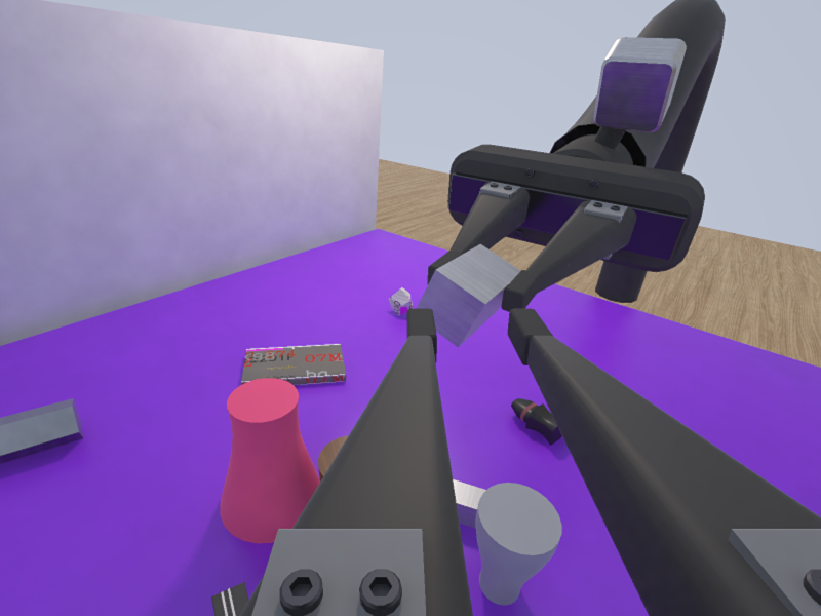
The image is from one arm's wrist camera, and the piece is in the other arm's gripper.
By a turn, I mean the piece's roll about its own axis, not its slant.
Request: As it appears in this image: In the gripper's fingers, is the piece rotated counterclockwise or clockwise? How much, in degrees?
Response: Clockwise, 19°

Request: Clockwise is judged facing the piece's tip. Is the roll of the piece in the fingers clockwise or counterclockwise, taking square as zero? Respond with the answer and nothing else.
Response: Clockwise

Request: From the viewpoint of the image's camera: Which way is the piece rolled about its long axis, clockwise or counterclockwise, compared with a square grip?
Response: Clockwise
